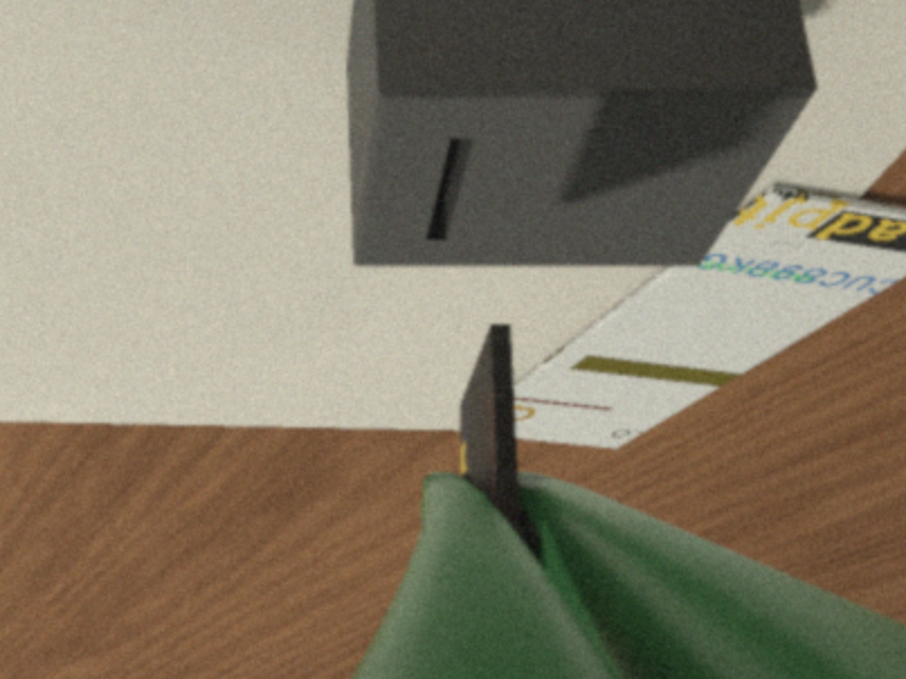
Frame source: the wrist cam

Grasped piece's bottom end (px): (483, 366)
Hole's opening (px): (447, 193)
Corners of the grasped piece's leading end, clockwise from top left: (490, 322), (511, 322), (477, 404), (459, 404)
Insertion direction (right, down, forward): [0.00, -0.90, 0.43]
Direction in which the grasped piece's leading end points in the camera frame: [0.04, -0.90, 0.43]
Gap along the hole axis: 22.2 mm
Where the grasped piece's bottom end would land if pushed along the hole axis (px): (469, 190)
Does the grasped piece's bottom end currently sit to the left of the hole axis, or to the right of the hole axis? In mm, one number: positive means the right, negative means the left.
2.6
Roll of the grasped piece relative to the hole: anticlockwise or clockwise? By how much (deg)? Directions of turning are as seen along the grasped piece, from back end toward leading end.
0°
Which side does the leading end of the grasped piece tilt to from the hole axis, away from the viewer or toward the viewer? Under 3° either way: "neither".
neither
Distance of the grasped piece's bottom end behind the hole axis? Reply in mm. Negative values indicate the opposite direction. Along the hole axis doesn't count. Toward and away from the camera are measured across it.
-0.3
